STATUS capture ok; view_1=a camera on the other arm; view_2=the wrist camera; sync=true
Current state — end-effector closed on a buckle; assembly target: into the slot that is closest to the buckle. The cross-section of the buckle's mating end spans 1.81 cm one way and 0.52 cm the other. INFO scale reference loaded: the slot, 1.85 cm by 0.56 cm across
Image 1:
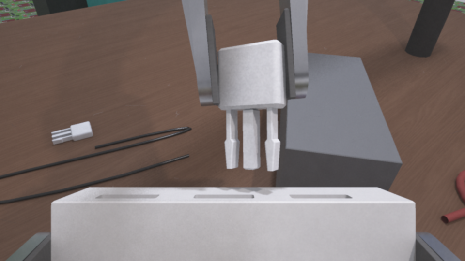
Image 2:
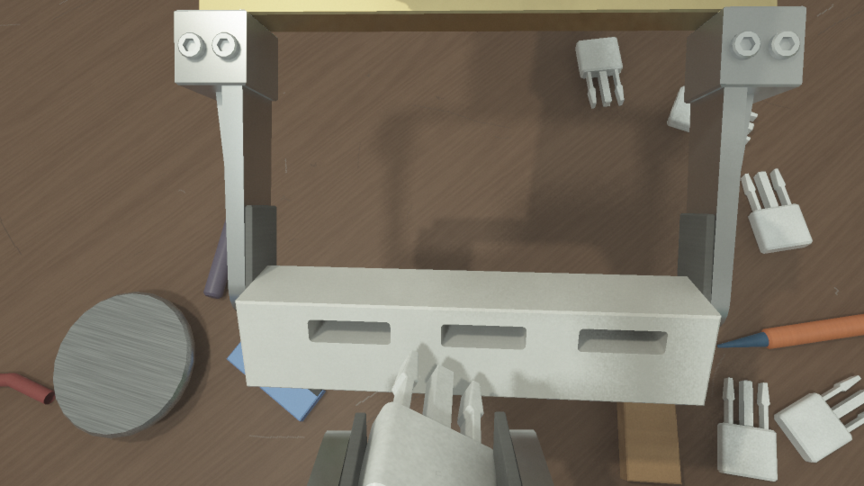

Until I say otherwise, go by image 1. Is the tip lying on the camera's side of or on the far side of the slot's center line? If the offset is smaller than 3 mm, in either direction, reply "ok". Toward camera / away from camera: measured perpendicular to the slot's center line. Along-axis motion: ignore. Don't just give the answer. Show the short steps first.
Image 1: tip at (252, 168), slot at (224, 196)
Image 2: tip at (440, 376), slot at (483, 337)
Let g be the gap along the axis, d the offset away from image 1's camera, and s the offset to the right in image 1
s ≈ 8.8 mm
In image 1 it looks 8.7 mm out along the axis: 0.98 g + 0.21 d - 0.01 s = 8.7
In image 2 it looks 8.0 mm out along the axis: 0.5 g + 0.87 d - 0.05 s = 8.0
Solving: g = 7.9 mm, d = 5.2 mm
=> far side

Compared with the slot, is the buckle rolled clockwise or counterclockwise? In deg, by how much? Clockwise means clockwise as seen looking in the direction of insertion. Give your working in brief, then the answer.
Across its tip, its midline runs from (230, 167) to (275, 170)
Matched to the slot, that would run from (227, 169) to (277, 168)
So it's rolled about 28° clockwise
=> clockwise, 28 degrees

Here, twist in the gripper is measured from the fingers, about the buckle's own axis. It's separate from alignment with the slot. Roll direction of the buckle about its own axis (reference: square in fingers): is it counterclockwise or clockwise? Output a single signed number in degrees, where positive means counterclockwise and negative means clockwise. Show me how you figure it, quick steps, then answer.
Across its tip, its midline runs from (230, 167) to (275, 170)
Square in the fingers, that would run from (227, 169) to (277, 168)
So it's rolled about 28° clockwise
=> -28
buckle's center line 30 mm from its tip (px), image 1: (250, 77)
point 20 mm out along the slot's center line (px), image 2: (484, 391)
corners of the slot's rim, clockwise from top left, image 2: (441, 324), (526, 326), (525, 349), (440, 346)
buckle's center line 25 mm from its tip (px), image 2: (432, 461)
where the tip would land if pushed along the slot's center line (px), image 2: (442, 355)
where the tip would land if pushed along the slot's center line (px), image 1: (252, 192)
